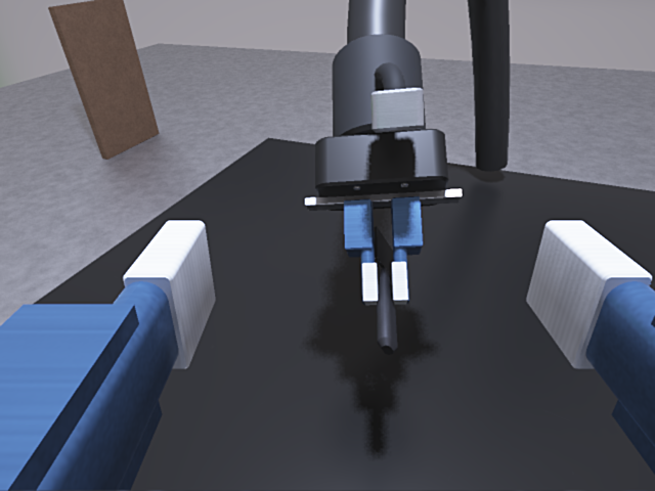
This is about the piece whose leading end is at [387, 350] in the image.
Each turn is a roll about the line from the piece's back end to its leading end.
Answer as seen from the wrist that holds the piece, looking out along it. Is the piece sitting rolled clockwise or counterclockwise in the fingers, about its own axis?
clockwise

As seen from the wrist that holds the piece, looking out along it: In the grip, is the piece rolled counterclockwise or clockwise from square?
clockwise

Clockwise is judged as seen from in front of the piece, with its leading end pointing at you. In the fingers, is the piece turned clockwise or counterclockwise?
counterclockwise

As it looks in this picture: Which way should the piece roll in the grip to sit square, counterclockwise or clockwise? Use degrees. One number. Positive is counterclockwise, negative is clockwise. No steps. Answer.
-25
